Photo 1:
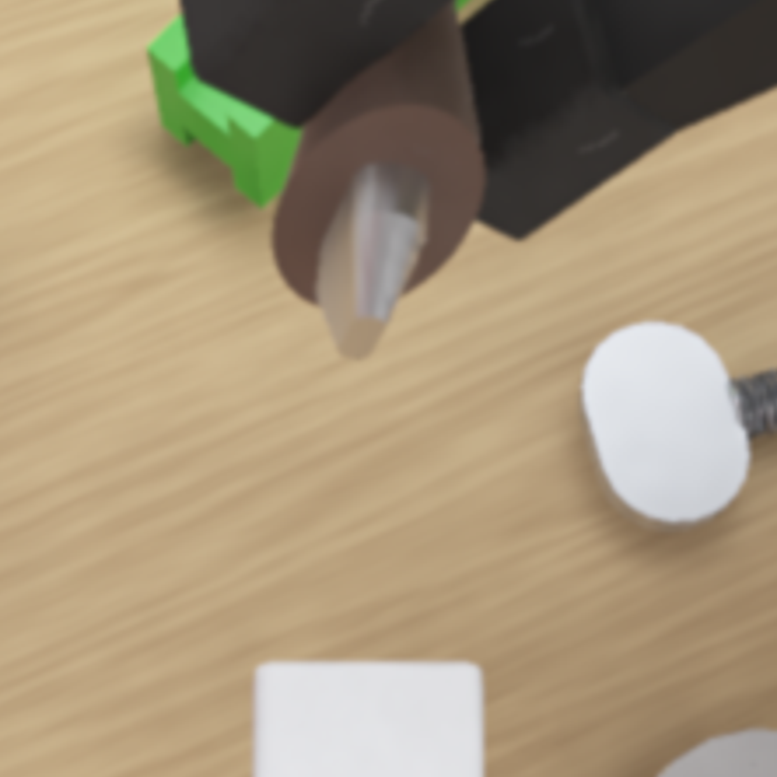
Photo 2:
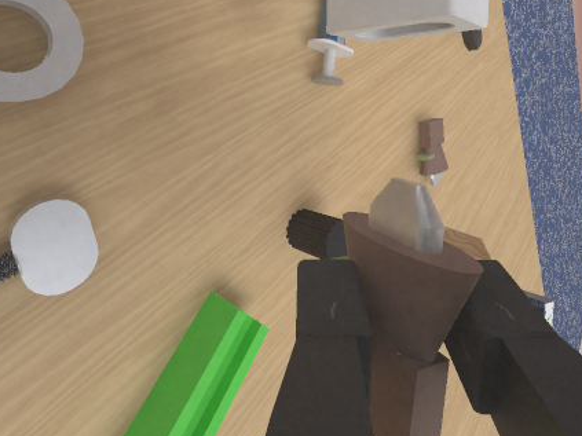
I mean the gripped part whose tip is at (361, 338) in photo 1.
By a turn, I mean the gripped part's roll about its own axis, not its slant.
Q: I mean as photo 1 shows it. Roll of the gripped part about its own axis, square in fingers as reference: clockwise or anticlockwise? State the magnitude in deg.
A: Anticlockwise, 31.3°

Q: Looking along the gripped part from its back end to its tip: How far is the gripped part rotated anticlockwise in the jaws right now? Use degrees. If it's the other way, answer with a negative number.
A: -31.3

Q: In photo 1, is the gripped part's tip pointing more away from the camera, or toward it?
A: Toward

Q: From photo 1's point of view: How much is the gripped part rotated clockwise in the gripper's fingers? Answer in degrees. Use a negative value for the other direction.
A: -31.3

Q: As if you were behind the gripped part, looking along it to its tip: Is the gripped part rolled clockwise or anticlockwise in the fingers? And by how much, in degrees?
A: Clockwise, 31.3°
